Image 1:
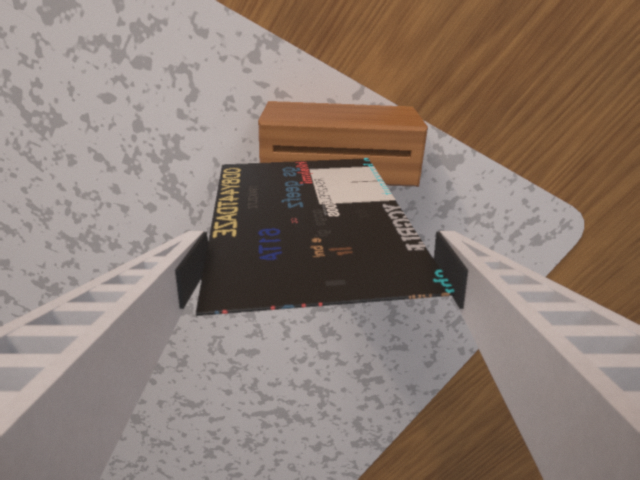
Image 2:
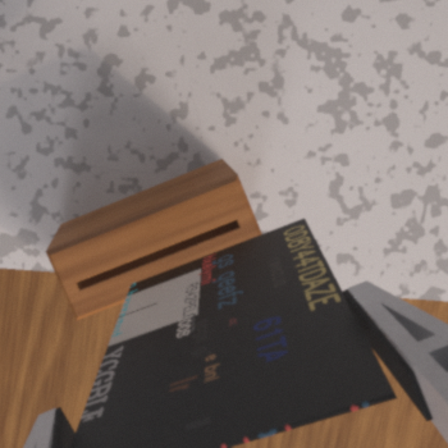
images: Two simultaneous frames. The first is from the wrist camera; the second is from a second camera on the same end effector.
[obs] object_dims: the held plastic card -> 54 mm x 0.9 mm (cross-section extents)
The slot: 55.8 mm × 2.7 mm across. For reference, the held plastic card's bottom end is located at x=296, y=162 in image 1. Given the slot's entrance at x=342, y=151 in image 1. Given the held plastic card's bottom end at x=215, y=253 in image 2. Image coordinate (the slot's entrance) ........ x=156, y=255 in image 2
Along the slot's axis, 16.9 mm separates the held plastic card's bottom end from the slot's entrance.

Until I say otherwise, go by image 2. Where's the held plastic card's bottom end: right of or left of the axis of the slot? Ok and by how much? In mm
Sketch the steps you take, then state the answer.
Leading end at x=215, y=253, slot at x=156, y=255
Gap along the axis ≈ 16.9 mm
Pushed straight in, it lands at x=208, y=237
Its miss has a component of 54.6 px right
Scale that way ≈ 3.13 px/mm
Offset = 54.6 / 3.13 = 17.4 mm
Answer: right, 17.4 mm

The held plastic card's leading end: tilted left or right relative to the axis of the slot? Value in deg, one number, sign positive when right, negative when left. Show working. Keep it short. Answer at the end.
Leading end at x=215, y=253
50 mm back along its center line: x=213, y=334
If it were straight, that would be at x=245, y=326
The difference has a component of 32.7 px left
At about 4.9 px/mm, that's 32.7 / 4.9 = 6.7 mm
Its tail end leans asin(6.7 / 50) = 8° that way, so its leading end points right
Answer: 8

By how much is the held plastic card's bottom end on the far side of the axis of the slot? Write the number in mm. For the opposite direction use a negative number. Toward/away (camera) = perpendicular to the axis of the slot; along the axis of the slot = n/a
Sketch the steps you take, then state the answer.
Image 2: leading end at x=215, y=253, slot at x=156, y=255
Image 1: leading end at x=296, y=162, slot at x=342, y=151
Let g be the gap along the axis, d the offset away from image 2's camera, and s the offset to the right in image 2
s ≈ 17.4 mm
In image 2 it looks 0.5 mm out along the axis: 0.3 g + 0.94 d - 0.14 s = 0.5
In image 1 it looks 1.7 mm out along the axis: 0.3 g - 0.9 d - 0.31 s = 1.7
Solving: g = 16.9 mm, d = -2.3 mm
Answer: -2.3
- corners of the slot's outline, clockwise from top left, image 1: x=272, y=145, x=411, y=150, x=410, y=157, x=272, y=152
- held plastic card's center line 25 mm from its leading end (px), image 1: x=302, y=188
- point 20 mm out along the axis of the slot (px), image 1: x=344, y=168
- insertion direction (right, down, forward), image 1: [0.01, -0.48, 0.88]
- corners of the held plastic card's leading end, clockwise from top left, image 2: x=135, y=282, x=299, y=219, x=301, y=222, x=136, y=285
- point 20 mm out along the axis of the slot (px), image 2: x=158, y=276
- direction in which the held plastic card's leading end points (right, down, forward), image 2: [0.19, -0.15, 0.97]
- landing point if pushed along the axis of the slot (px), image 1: x=298, y=148
